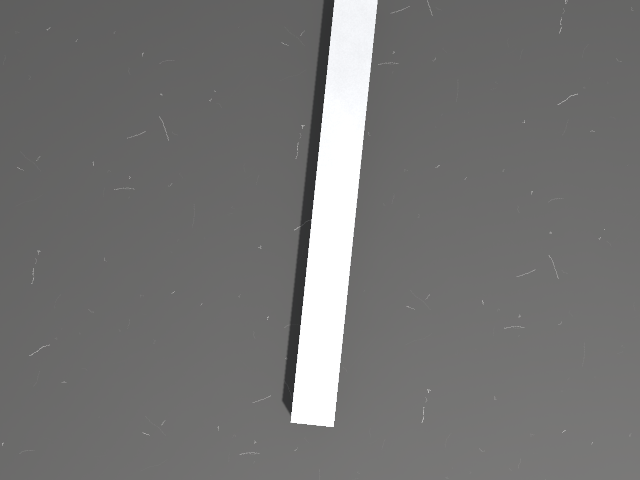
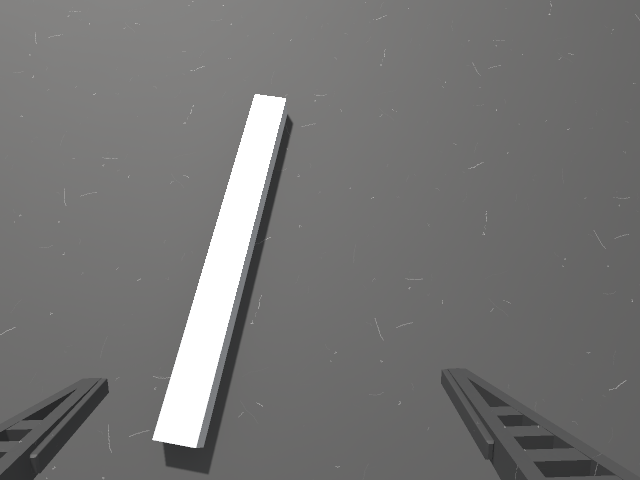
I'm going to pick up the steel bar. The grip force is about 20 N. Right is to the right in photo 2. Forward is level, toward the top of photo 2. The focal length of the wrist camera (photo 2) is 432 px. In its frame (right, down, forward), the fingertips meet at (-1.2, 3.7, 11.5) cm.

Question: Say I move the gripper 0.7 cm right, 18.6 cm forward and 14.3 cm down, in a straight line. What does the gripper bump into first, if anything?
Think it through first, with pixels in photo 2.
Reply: Path of the gripper's tip: (276, 380) to (312, 140)
Height above the table: 13.7 cm to -0.6 cm
After 19.7 cm, a finger hits the steel bar at (236, 160).
Answer: The steel bar

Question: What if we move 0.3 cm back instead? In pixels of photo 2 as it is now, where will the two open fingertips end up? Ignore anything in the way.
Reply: (106, 395) and (441, 386)

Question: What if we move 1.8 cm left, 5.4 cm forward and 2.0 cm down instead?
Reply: (113, 230) and (359, 225)
